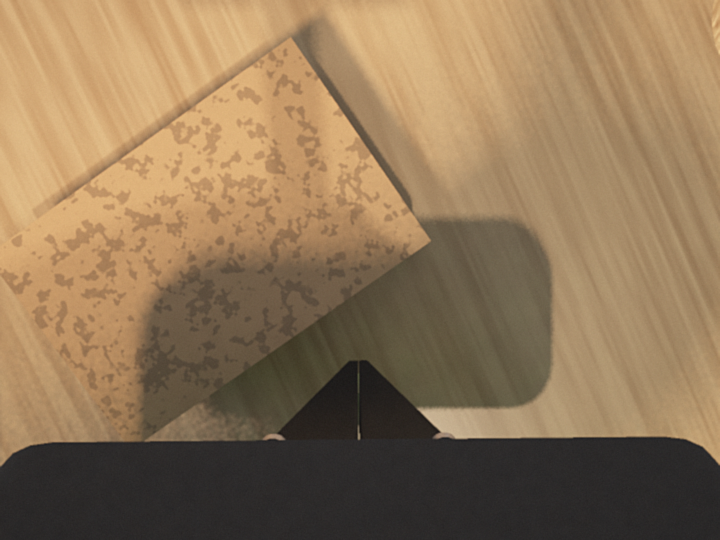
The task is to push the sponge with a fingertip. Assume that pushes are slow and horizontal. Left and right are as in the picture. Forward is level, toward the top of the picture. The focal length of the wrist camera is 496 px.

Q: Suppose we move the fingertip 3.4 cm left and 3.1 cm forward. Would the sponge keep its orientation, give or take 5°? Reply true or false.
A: true

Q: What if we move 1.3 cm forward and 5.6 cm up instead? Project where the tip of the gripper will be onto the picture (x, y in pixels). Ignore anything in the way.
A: (359, 389)

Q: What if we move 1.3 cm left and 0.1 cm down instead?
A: (315, 375)

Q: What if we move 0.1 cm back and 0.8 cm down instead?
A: (358, 371)

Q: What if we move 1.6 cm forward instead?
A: (358, 322)
